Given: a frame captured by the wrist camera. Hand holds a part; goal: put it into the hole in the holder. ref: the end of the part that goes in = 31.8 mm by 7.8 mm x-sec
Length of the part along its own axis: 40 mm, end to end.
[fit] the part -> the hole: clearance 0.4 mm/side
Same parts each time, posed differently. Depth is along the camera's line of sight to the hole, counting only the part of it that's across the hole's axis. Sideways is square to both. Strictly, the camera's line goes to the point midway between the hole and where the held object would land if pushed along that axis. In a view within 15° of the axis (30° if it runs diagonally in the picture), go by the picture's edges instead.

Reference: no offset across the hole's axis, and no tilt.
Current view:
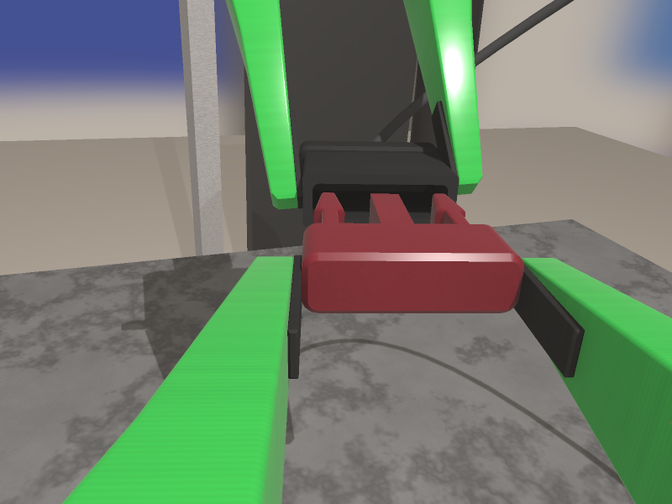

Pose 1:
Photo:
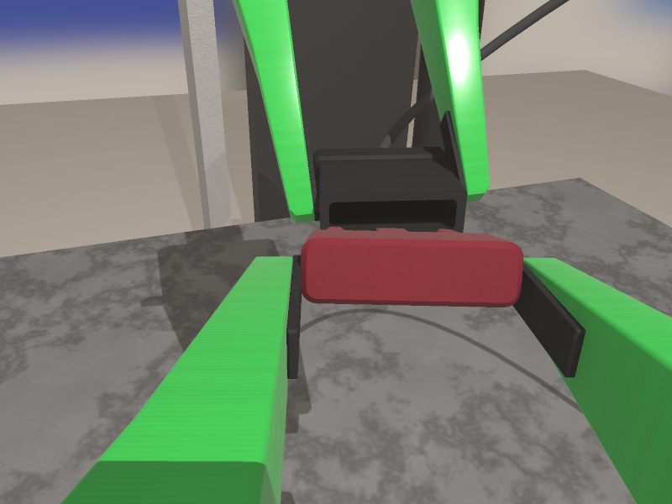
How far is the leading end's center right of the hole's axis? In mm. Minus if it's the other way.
-2.9

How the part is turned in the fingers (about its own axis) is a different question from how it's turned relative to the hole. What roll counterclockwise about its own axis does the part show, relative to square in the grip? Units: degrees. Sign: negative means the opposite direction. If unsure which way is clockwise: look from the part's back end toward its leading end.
-1

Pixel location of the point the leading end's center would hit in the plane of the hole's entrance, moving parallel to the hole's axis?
[382, 222]

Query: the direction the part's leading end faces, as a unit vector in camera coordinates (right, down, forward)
[0.01, -0.14, 0.99]

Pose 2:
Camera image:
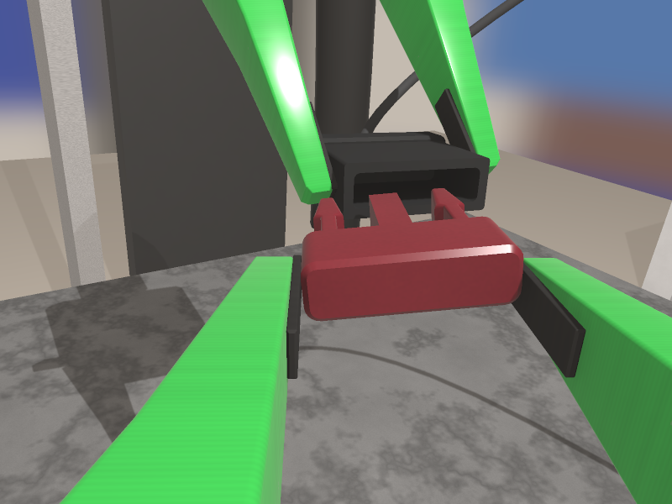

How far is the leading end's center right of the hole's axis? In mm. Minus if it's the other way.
-10.2

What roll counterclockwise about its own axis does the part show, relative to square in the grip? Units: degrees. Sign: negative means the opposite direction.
6

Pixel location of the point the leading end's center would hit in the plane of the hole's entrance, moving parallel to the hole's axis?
[377, 205]

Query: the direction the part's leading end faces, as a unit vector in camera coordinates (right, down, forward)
[-0.04, -0.39, 0.92]

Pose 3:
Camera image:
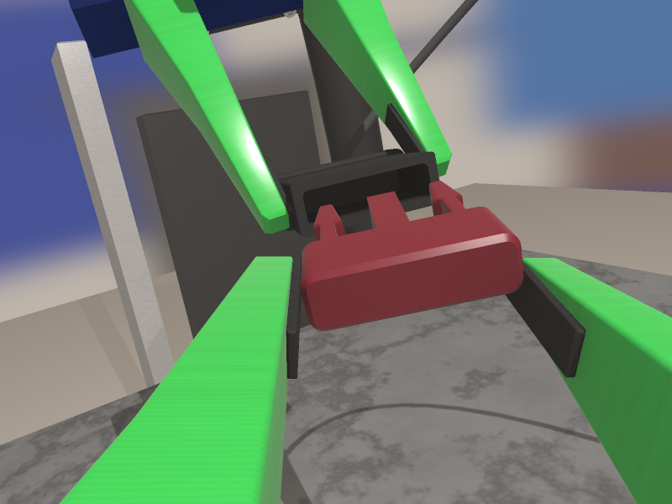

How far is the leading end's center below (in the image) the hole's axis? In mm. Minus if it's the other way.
2.9

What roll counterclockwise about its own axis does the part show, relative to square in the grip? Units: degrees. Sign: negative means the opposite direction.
13

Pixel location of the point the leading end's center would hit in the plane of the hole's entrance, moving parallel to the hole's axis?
[371, 206]

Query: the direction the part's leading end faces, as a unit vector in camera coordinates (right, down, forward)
[-0.04, -0.39, 0.92]

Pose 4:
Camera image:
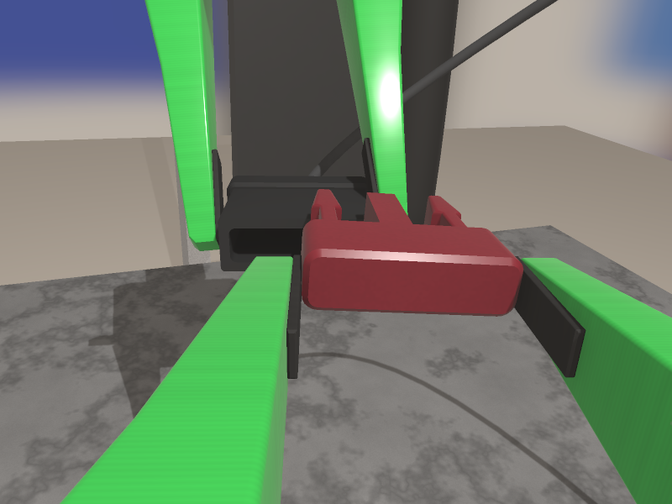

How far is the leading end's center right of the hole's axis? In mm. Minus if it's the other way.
19.6

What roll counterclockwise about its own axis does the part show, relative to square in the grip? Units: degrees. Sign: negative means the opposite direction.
-3

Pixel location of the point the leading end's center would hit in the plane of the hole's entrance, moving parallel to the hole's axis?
[378, 208]

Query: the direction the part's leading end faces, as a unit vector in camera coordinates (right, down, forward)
[-0.07, -0.39, 0.92]

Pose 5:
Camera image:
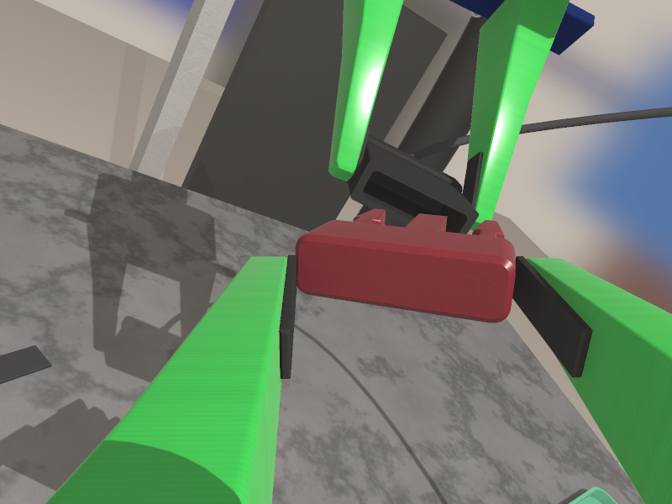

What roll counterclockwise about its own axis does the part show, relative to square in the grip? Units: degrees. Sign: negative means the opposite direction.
-2

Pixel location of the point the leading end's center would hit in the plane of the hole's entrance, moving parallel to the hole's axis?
[408, 187]

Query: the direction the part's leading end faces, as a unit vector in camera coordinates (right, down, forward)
[0.31, -0.23, 0.92]

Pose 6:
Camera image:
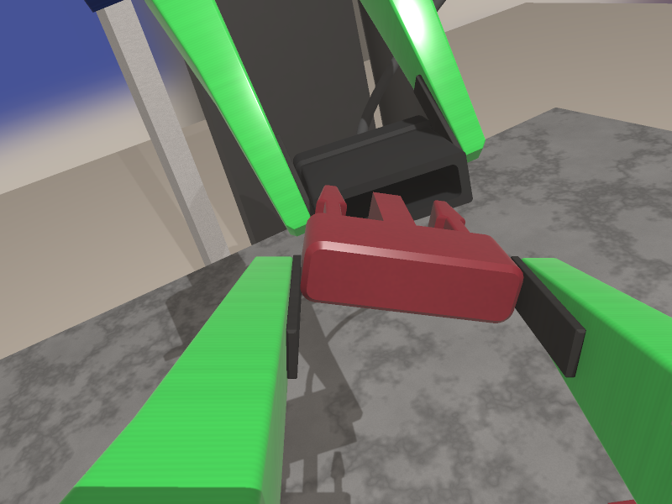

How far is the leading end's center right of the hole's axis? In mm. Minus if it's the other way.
-3.7

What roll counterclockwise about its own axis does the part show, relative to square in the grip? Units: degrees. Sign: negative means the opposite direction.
-7

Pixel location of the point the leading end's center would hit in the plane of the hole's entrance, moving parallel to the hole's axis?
[379, 204]

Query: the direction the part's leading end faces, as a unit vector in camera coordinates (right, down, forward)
[-0.04, -0.39, 0.92]

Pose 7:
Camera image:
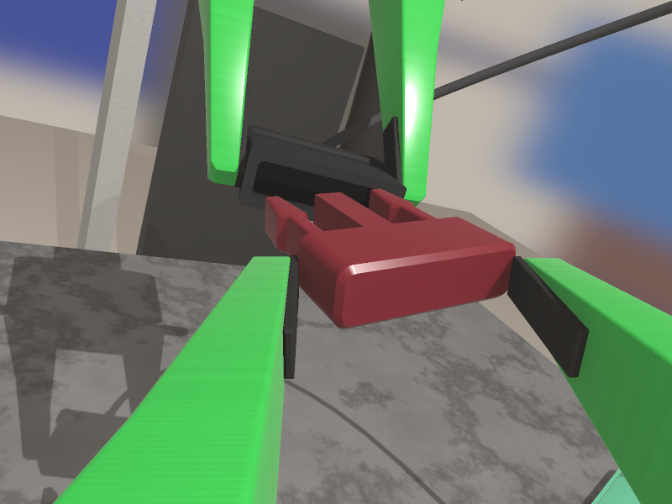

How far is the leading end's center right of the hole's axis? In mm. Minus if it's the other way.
-1.4

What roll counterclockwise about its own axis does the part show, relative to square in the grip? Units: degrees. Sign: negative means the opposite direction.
-3

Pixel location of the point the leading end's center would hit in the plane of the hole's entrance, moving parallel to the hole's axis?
[322, 204]

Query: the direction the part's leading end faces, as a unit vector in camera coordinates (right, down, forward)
[-0.46, -0.38, 0.80]
